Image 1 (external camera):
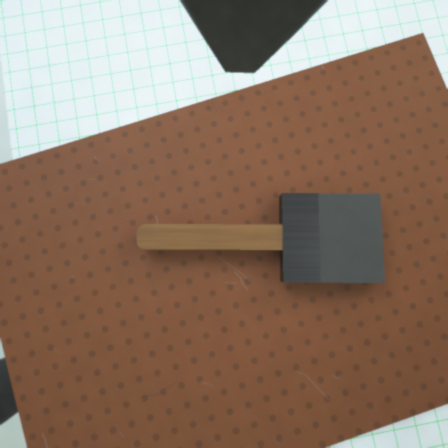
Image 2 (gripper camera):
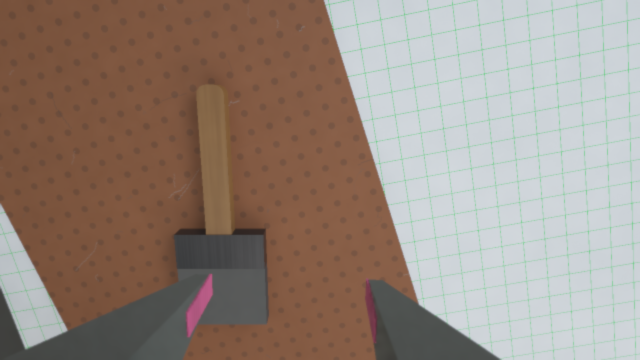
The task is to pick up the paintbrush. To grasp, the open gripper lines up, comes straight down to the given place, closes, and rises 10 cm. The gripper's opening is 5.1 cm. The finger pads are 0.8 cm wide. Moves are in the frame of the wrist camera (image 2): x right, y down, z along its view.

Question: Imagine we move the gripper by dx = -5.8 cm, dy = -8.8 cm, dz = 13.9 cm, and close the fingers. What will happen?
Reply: It's held firmly, and lifts cleanly.

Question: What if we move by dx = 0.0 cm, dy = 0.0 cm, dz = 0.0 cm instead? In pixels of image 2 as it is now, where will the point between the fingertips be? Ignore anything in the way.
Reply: (288, 286)

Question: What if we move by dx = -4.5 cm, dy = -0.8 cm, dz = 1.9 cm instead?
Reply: (172, 253)

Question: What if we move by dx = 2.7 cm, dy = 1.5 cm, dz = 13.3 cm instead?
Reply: (344, 256)

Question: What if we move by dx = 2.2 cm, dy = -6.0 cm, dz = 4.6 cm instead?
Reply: (345, 125)
